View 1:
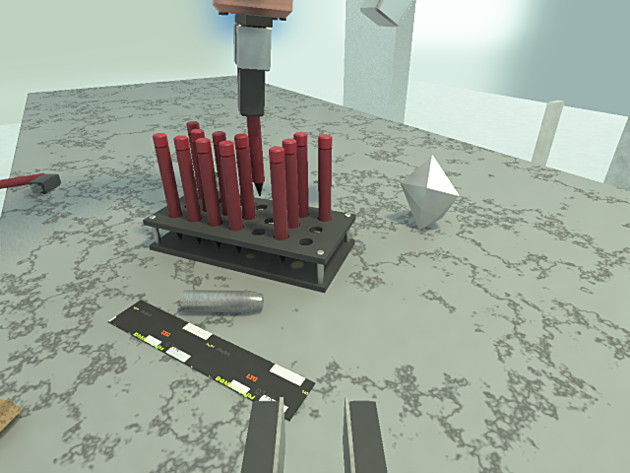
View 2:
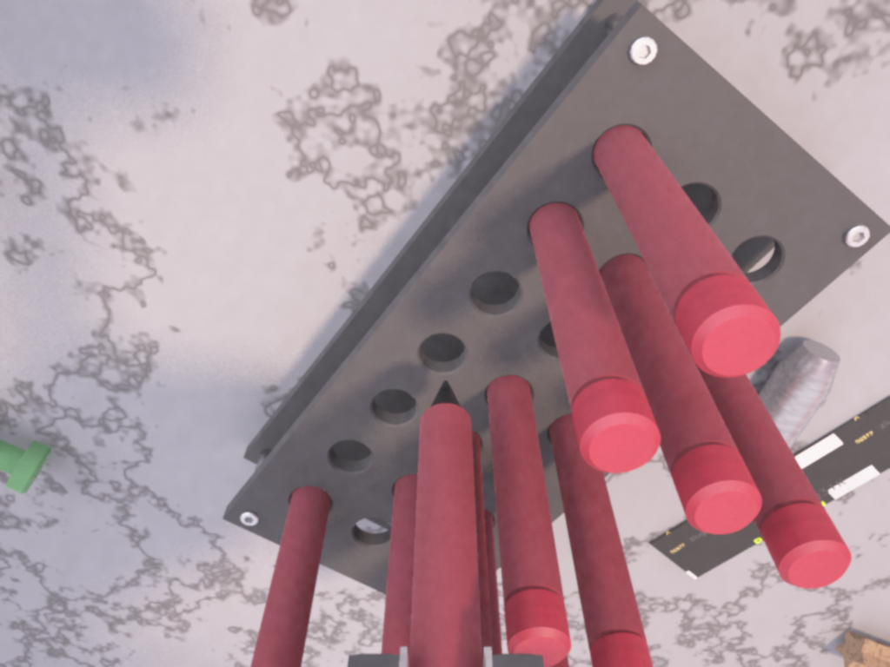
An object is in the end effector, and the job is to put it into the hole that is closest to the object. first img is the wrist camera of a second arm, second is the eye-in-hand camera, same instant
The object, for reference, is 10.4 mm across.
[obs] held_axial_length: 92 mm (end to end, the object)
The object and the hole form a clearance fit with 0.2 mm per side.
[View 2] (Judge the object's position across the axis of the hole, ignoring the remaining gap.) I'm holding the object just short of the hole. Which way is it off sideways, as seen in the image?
Right.
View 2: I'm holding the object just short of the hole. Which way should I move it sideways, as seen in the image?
Left.
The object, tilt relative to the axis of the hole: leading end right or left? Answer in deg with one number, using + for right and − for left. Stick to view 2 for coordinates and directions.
0
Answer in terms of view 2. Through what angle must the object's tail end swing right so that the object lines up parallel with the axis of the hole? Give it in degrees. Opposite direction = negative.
0
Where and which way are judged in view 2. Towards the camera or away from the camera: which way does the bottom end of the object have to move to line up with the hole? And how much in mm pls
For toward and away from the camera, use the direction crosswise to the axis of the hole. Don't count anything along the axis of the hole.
0.2 mm towards
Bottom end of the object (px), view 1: (259, 196)
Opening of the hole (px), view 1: (261, 206)
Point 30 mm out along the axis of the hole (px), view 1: (258, 174)
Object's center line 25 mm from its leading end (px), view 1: (257, 168)
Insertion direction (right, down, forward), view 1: [0.01, 0.87, 0.49]
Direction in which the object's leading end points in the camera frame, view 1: [0.01, 0.87, 0.49]
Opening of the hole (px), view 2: (442, 354)
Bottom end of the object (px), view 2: (445, 382)
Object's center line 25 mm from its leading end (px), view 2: (445, 460)
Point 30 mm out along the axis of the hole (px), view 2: (442, 440)
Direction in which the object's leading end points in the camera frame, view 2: [0.00, -0.54, 0.84]
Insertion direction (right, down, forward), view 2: [0.00, -0.54, 0.84]
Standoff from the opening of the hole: 10.4 mm
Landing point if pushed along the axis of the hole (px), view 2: (445, 355)
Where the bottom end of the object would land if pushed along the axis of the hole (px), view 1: (260, 207)
